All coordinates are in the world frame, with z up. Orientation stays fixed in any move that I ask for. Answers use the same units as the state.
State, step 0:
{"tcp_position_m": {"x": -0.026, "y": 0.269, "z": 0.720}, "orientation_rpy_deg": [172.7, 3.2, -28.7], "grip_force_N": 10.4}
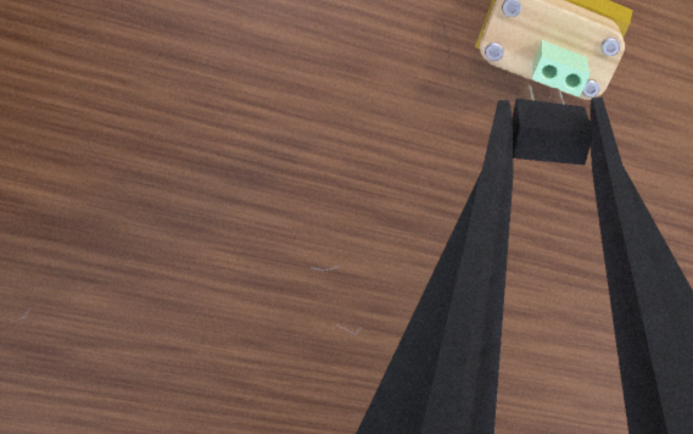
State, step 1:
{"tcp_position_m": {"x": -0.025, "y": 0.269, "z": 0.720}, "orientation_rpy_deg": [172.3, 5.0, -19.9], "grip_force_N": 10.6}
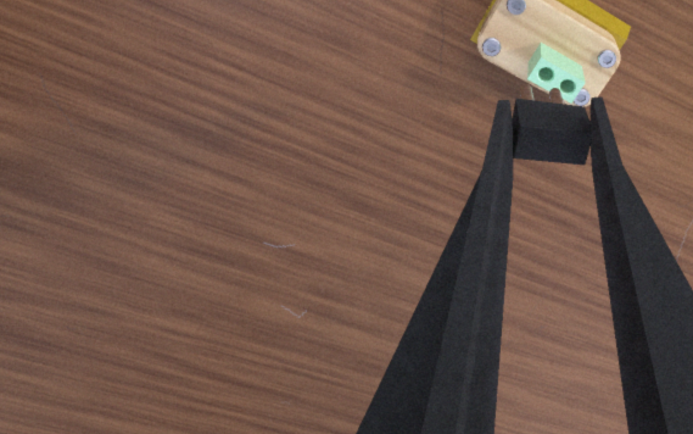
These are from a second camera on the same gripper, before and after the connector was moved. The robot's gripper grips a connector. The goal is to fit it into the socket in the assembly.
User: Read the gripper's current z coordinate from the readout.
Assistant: 0.720 m
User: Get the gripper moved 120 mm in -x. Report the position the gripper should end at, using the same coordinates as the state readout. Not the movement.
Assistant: {"x": -0.145, "y": 0.269, "z": 0.720}
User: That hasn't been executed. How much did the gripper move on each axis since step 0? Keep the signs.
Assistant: {"x": 0.001, "y": 0.000, "z": 0.000}
